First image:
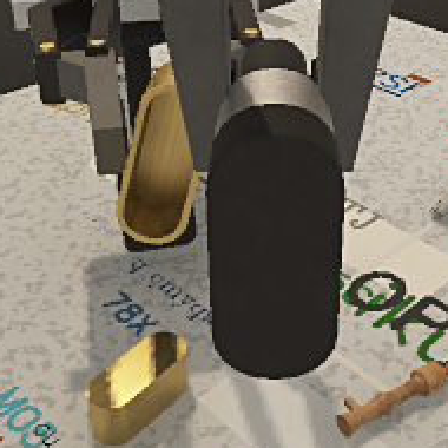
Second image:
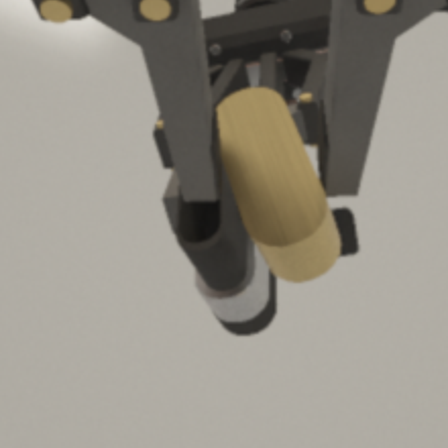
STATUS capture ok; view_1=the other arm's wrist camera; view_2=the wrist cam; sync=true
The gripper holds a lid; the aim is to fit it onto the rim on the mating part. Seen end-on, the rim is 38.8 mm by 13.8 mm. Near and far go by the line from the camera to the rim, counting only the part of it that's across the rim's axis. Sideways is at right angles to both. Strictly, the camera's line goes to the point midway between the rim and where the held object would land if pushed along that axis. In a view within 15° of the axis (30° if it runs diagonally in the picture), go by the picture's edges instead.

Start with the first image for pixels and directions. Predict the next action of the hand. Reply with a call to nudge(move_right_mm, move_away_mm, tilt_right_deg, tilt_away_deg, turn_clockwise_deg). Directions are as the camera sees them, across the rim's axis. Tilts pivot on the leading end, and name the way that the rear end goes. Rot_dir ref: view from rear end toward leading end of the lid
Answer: nudge(23.2, -21.3, -1, -4, 15)
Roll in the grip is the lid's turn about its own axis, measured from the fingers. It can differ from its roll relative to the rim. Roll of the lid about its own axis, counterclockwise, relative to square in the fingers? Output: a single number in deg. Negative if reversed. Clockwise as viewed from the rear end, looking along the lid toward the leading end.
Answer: 16.4
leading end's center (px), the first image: (163, 167)
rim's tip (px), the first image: (273, 125)
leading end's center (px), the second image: (284, 202)
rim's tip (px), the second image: (201, 190)
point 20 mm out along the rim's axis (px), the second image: (177, 147)
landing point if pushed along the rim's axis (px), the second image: (295, 230)
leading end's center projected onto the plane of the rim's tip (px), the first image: (156, 195)
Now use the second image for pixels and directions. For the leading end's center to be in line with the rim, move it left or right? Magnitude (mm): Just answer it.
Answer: 18.1 mm left
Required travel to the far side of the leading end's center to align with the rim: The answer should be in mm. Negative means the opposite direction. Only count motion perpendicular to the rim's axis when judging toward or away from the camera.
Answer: 25.7
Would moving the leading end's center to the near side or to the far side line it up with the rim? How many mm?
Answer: 25.7 mm to the far side
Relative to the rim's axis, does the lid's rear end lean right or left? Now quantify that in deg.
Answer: 1.7 degrees left
